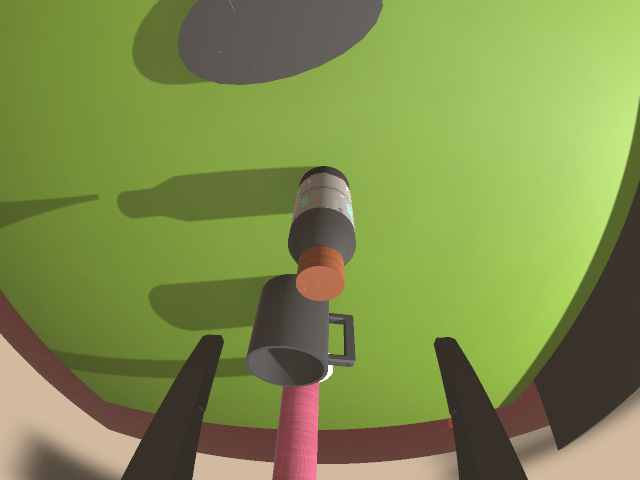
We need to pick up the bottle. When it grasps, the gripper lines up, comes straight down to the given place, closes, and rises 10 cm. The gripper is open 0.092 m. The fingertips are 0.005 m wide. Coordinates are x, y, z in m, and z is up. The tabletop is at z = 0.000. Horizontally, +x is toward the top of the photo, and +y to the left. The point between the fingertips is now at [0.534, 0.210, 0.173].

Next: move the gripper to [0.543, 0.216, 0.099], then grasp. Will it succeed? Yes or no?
No
